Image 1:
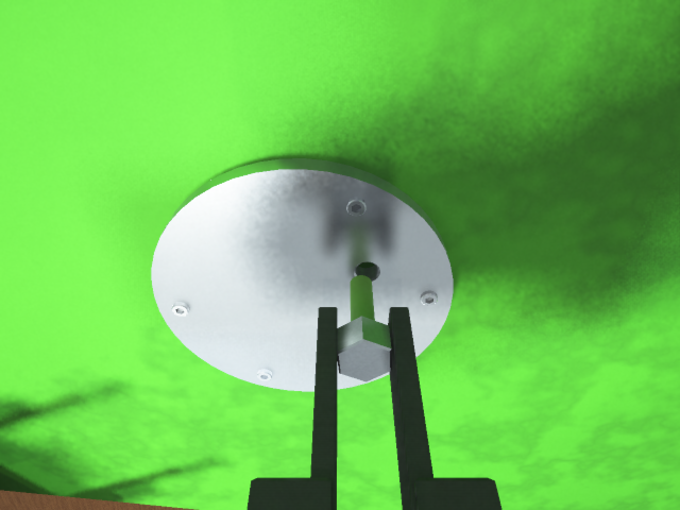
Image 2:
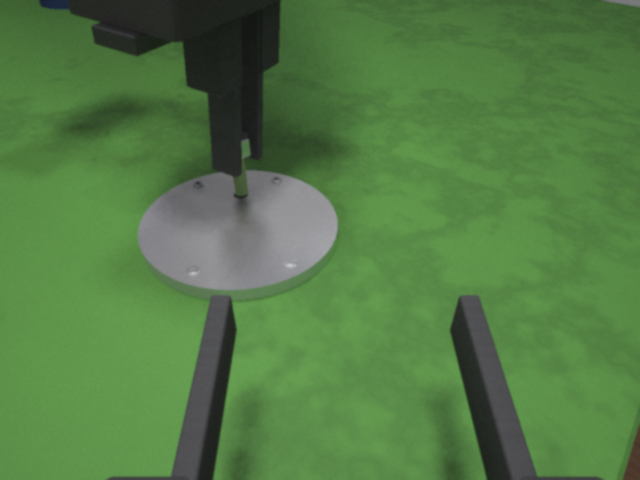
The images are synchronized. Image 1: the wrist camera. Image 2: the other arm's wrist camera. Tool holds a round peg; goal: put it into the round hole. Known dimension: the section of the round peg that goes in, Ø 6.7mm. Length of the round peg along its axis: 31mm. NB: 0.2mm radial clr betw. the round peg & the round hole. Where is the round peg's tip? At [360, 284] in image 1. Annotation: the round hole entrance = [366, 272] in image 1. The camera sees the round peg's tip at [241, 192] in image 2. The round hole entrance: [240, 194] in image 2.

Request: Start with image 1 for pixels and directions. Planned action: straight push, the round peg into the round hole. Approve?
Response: No. Swing the round peg's rear end 3° further from the camera, pivoting on its leading end. Move the round peg 2.0 mm to the right and 2.2 mm nearer to the camera. Then guide it straight in.
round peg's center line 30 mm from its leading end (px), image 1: [364, 358]
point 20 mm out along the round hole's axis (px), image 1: [370, 320]
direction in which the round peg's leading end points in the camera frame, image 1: [0.01, -0.57, 0.82]
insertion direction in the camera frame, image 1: [0.00, -0.62, 0.79]
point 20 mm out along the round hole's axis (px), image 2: [237, 160]
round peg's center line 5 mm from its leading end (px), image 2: [240, 184]
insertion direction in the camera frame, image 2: [-0.03, 0.78, 0.63]
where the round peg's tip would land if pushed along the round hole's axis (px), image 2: [242, 196]
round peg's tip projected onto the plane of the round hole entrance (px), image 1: [360, 277]

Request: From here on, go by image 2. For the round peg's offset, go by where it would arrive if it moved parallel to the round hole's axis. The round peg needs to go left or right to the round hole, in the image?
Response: Left
